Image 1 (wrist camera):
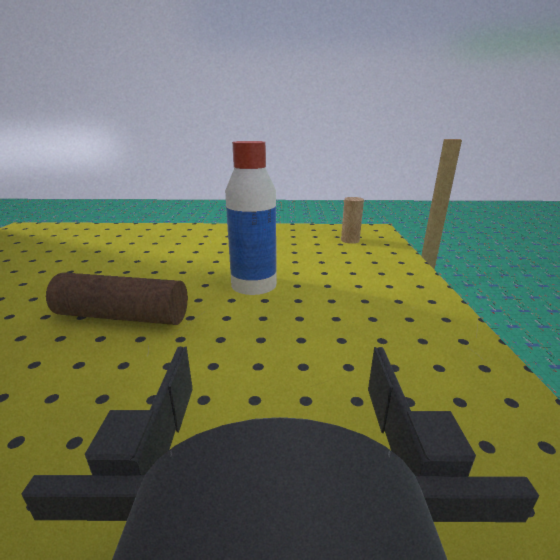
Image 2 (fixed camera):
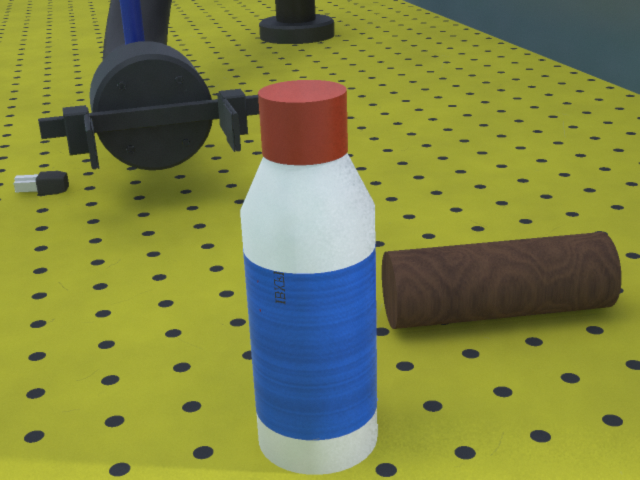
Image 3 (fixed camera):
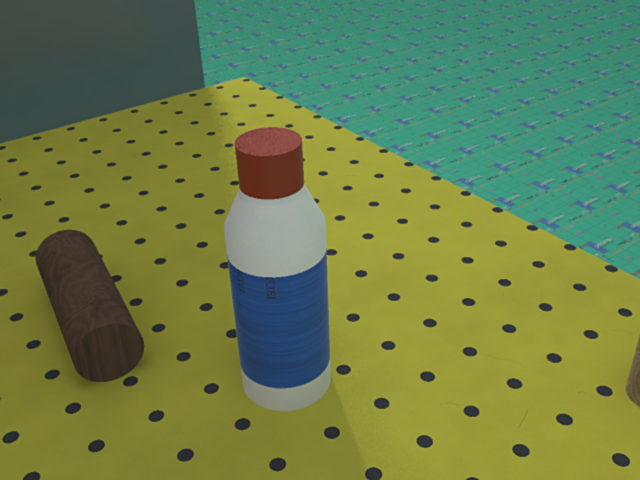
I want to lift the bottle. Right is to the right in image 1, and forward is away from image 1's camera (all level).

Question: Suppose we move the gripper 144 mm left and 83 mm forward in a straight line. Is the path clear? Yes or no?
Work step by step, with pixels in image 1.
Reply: Path of the gripper's tip: [280, 368] to [49, 279]
Height above the table: 60 mm to 60 mm
Nothing is in the way.
Answer: Yes
